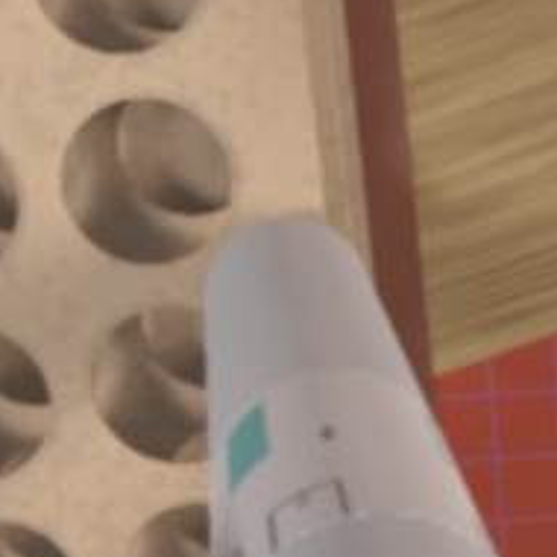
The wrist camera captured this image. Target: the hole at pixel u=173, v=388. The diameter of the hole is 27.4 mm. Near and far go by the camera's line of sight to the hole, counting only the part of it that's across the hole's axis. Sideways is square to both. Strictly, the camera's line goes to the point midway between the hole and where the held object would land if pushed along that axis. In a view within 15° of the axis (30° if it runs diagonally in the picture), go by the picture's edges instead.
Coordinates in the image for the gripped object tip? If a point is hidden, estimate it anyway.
(286, 294)
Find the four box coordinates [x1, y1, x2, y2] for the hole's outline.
[89, 307, 257, 467]
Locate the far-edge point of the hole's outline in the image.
(136, 457)
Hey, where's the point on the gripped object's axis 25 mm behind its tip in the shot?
(299, 348)
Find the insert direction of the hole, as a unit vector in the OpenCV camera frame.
[0.00, -0.18, 0.98]
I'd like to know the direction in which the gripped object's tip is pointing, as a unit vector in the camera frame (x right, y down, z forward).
[-0.20, -0.18, 0.96]
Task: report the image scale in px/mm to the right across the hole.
6.2
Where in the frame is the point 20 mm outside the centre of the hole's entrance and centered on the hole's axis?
(143, 438)
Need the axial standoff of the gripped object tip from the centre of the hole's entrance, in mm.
9.0
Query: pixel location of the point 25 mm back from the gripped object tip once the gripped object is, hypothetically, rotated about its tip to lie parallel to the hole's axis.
(260, 349)
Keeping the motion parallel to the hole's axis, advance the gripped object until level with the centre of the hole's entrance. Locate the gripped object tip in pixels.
(294, 277)
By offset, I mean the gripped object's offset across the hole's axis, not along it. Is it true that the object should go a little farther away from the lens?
Yes
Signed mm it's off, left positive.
-8.5 mm
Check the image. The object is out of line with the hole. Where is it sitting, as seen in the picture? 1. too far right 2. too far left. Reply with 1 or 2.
1
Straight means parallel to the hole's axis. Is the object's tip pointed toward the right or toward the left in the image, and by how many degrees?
Toward the left, 10°
